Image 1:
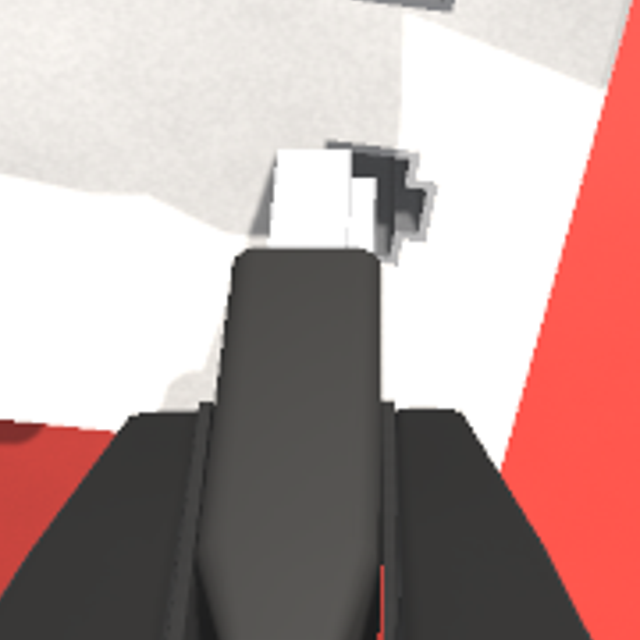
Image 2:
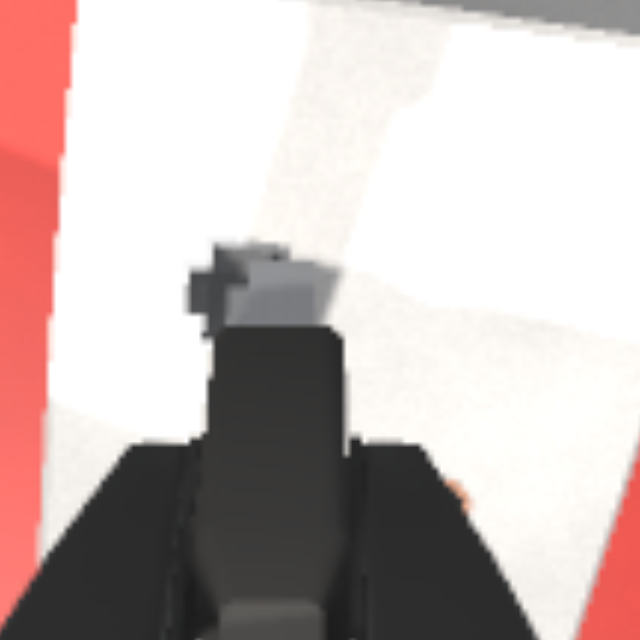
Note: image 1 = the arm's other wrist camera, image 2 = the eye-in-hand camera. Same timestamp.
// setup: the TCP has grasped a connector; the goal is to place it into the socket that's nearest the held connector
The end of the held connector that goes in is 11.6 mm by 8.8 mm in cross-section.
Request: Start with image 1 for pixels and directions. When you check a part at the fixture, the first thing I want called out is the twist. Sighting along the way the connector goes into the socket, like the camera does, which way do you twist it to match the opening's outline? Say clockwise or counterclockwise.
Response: clockwise
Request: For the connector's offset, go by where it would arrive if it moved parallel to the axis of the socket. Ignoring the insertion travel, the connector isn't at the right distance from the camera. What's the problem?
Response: It's too close to the camera.
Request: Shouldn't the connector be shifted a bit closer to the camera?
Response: No
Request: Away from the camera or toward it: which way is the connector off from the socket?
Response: toward
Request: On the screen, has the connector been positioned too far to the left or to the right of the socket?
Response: It has been positioned too far to the left.
